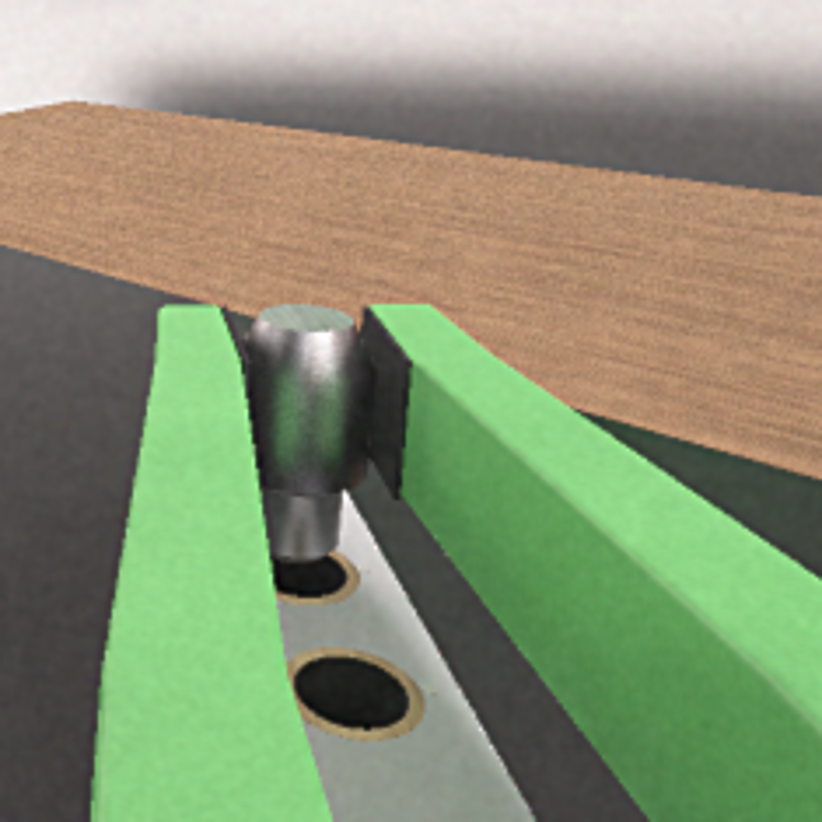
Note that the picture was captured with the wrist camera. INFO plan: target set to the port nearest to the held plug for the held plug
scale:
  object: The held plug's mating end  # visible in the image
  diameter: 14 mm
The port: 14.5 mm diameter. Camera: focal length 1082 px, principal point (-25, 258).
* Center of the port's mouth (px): (298, 570)
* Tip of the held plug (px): (290, 546)
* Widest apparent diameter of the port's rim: 97 px
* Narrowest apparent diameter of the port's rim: 51 px
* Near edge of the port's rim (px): (297, 597)
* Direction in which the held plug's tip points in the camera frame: [0.01, 0.97, 0.25]
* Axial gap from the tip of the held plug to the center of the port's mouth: 4.2 mm
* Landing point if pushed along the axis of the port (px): (289, 570)
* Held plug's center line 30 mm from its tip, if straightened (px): (300, 367)
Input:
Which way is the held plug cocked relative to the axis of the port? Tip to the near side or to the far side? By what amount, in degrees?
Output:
Near side, 3°
